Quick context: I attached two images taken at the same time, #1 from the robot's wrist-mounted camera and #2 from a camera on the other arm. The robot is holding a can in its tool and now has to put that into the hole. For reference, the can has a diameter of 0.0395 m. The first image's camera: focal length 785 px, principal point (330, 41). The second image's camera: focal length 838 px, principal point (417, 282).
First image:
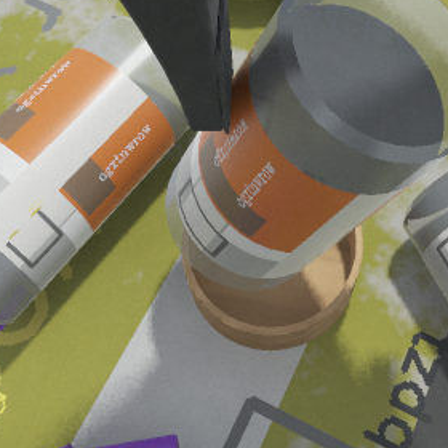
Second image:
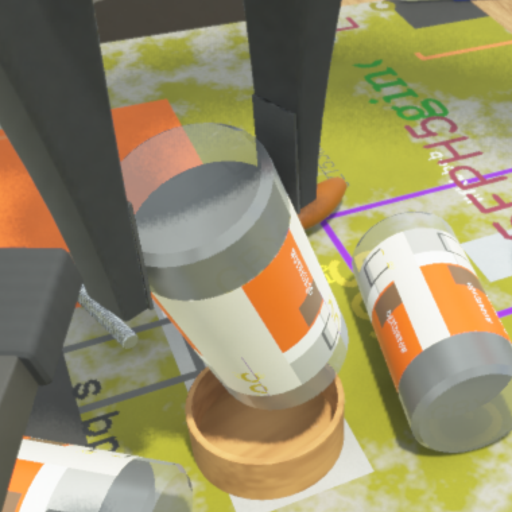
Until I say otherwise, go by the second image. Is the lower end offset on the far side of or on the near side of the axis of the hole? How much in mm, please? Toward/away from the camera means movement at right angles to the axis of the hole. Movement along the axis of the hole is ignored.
3.6 mm to the far side
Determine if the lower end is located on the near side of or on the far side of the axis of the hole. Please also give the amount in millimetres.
3.6 mm to the far side
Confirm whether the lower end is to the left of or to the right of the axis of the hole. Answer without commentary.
Right
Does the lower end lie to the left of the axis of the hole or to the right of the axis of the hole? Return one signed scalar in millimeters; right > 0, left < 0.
6.6
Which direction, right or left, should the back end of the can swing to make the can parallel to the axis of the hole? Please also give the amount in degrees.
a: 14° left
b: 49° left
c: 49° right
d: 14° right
d
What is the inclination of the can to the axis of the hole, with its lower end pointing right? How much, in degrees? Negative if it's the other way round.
14
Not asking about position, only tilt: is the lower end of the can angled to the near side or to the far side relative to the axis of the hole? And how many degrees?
14° to the far side
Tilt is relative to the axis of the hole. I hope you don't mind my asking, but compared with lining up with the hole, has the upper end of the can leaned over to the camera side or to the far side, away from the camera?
Camera side
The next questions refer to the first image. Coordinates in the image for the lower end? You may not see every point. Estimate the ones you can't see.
(243, 211)
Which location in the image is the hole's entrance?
(273, 240)
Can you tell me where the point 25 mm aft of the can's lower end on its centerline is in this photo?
(279, 172)
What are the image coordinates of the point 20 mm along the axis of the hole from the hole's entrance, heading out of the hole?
(273, 213)
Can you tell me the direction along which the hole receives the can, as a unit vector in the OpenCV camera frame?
[-0.06, 0.54, 0.84]
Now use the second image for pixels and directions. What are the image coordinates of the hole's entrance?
(265, 398)
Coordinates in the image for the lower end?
(284, 350)
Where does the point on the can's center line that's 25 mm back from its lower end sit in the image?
(258, 308)
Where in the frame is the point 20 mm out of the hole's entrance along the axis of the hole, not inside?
(261, 353)
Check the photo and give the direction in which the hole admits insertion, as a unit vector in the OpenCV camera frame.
[-0.06, 0.74, 0.67]
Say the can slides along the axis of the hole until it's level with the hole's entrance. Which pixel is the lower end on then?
(286, 387)
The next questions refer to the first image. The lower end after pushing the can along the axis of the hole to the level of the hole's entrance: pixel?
(245, 234)
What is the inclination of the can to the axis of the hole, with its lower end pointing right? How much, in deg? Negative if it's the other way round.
-20
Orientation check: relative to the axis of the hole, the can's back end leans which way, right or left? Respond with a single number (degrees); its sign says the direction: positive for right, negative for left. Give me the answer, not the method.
20
